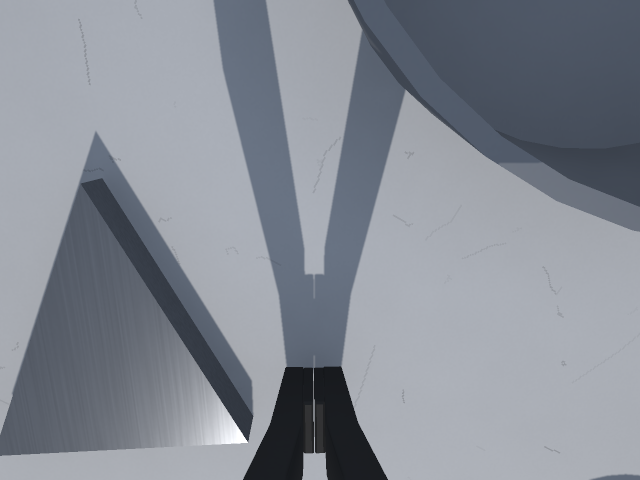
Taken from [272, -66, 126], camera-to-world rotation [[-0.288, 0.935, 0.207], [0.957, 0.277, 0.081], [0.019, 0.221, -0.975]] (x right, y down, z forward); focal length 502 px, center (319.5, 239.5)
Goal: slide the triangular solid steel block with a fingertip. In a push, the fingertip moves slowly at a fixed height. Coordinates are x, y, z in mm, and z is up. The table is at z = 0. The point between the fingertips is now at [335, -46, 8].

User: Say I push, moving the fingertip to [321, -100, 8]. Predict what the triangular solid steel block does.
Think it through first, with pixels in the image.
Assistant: The push goes from [313, 390] to [118, 281].
In the image, it goes mostly left.
The center of mass is at [117, 357].
The push's line passes above the center of mass.
Pushing left, above the center of mass, turns it counterclockwise.
Answer: It slides, and turns counterclockwise by about 15° (seen from above).
